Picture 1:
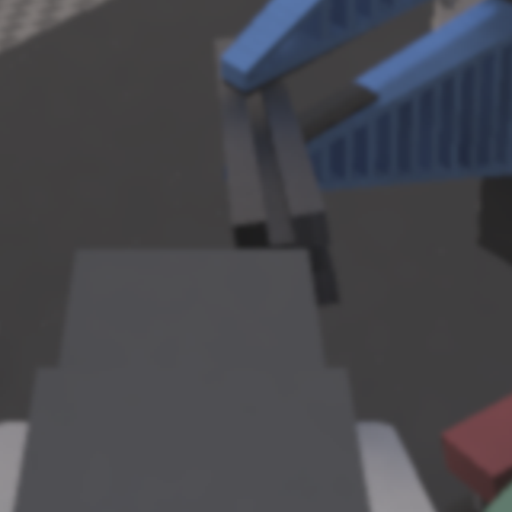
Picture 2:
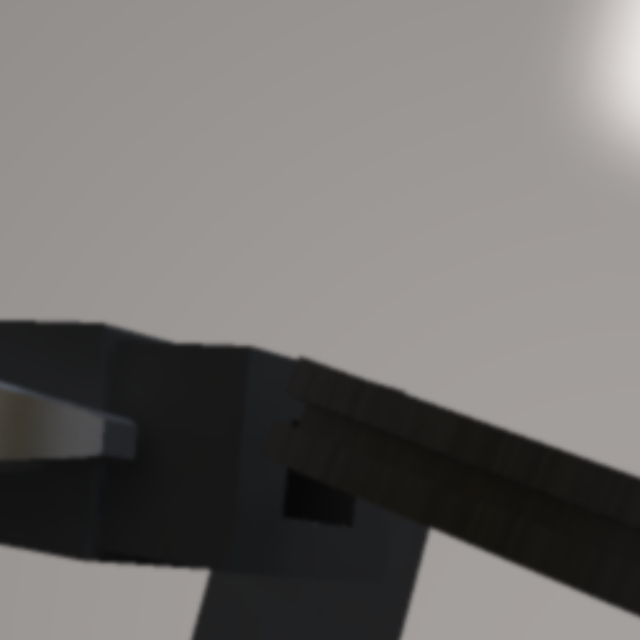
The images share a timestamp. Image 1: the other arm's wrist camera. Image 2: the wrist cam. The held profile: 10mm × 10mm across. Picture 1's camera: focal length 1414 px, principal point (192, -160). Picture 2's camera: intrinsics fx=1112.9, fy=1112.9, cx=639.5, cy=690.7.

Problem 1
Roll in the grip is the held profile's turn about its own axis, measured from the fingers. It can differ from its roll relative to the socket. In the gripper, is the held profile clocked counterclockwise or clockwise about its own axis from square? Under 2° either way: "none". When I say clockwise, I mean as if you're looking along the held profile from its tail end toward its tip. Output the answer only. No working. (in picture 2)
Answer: Clockwise

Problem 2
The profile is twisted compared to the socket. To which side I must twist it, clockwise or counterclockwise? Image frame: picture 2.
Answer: Counterclockwise

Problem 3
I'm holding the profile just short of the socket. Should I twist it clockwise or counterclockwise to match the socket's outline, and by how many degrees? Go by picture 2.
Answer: Counterclockwise, 9 degrees.

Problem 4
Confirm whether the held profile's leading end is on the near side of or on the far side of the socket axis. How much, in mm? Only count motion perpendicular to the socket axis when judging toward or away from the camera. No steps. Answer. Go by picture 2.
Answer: 10 mm to the near side

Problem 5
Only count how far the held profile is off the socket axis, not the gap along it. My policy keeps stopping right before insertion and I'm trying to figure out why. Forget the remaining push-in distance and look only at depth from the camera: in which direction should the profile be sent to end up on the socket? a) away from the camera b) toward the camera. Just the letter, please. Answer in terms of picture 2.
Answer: a

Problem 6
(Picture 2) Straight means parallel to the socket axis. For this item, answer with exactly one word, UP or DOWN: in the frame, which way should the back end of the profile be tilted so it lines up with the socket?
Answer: UP

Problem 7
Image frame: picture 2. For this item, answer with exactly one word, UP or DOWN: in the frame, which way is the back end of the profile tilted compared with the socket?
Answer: DOWN

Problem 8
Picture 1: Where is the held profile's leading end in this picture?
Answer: (286, 264)

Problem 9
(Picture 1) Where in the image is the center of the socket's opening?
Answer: (191, 351)

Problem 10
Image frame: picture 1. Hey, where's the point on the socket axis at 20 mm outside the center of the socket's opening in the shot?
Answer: (191, 247)

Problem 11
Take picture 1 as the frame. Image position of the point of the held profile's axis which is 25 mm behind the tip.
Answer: (272, 195)

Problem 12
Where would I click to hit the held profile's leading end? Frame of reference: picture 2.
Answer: (317, 423)

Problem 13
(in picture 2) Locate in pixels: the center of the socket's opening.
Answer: (323, 475)

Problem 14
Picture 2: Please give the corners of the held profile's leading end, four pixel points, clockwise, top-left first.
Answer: (299, 355), (369, 393), (333, 485), (261, 455)

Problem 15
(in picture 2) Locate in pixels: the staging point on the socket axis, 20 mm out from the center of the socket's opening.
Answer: (466, 492)

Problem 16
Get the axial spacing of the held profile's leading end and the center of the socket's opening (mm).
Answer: 9

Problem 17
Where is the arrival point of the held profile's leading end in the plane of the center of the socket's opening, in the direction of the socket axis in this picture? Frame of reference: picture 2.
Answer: (255, 418)

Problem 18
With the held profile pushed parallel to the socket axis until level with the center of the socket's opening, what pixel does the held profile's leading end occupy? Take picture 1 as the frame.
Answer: (291, 311)
